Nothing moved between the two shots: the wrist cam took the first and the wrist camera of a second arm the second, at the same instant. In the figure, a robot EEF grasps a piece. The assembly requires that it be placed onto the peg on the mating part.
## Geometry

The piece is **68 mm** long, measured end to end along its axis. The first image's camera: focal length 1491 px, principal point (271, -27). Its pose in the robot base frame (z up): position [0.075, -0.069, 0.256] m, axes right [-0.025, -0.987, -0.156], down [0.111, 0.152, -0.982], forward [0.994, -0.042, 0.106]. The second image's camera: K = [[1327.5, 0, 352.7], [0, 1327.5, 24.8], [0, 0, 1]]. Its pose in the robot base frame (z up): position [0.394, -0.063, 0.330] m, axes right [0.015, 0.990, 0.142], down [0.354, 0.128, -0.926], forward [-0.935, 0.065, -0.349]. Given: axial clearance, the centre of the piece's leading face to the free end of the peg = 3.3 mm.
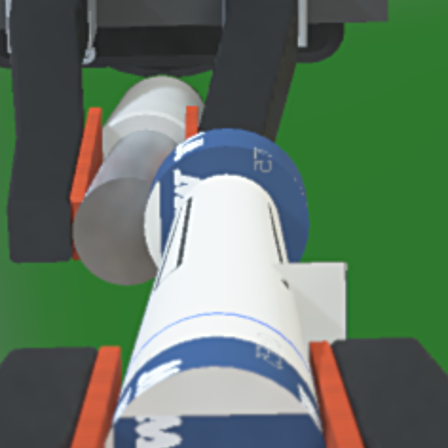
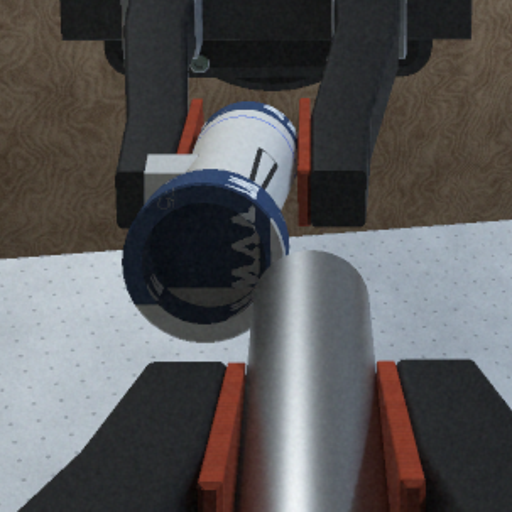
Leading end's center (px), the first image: (227, 204)
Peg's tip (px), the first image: (127, 231)
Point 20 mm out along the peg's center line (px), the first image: (117, 262)
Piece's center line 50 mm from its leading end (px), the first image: (219, 377)
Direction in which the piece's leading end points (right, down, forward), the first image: [-0.01, -0.16, 0.99]
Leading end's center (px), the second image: (203, 263)
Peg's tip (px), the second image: (311, 304)
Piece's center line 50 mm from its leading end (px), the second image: (239, 175)
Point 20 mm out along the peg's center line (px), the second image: (311, 234)
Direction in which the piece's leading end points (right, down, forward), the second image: [0.00, 0.09, -1.00]
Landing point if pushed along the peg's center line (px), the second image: (201, 276)
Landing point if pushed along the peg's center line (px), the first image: (227, 199)

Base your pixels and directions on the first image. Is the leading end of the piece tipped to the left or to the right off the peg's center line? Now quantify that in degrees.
Right, 2 degrees

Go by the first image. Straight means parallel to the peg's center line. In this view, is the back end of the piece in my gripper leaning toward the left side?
Yes

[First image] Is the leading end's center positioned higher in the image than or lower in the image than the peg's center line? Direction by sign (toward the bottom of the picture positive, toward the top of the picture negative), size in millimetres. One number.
-3.8

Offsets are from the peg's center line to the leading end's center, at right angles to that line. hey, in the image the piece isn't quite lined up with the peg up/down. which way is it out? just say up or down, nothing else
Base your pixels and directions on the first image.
up

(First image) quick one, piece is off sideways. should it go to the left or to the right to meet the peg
to the left

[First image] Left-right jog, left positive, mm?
12.4 mm

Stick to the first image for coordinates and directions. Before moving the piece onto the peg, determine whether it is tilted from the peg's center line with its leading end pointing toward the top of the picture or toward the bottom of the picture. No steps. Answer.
Up

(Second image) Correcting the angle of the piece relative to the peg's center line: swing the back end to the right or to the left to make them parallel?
Left

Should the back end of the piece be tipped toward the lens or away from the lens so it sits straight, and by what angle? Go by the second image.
Toward the lens, 9°

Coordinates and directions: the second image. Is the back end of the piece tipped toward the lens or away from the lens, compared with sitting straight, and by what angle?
Away from the lens, 9°
